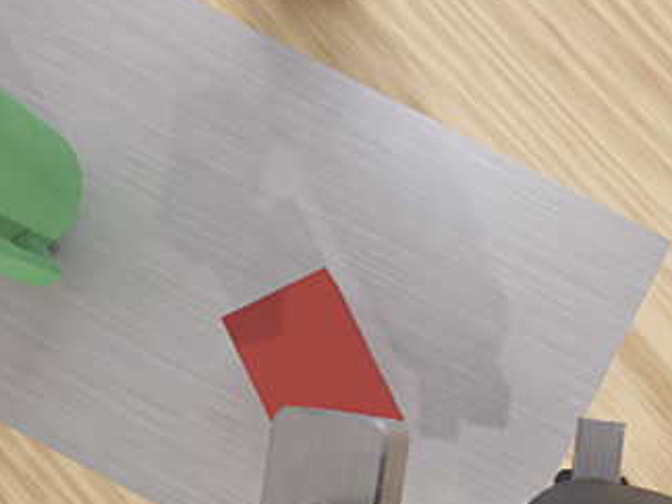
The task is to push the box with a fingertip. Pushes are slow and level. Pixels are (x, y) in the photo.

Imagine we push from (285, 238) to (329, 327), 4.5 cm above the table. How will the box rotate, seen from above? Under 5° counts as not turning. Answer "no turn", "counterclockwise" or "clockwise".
clockwise
